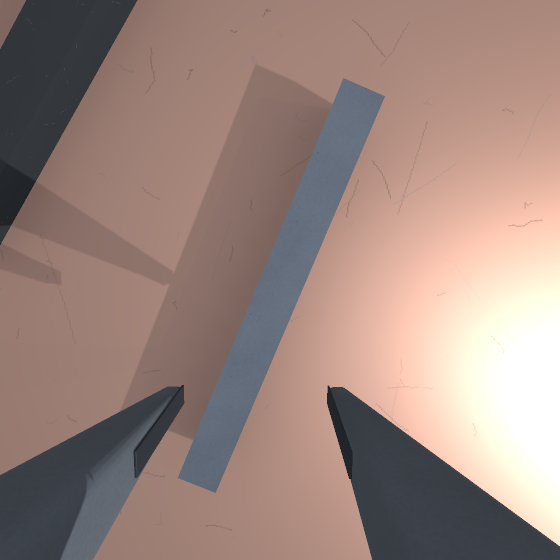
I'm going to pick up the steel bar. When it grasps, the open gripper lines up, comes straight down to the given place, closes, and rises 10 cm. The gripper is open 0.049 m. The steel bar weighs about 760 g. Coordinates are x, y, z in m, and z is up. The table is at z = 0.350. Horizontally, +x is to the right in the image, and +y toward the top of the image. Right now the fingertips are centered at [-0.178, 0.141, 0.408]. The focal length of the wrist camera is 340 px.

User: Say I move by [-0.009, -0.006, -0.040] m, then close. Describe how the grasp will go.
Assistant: It swings in the fingers, since they grip too far from its center of mass.

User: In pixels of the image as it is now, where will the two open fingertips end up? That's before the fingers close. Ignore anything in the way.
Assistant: [189, 370] and [295, 371]

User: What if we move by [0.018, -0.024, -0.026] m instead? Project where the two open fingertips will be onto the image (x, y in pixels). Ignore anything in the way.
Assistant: [244, 422] and [360, 423]

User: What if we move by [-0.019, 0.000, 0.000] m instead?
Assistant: [130, 394] and [273, 394]
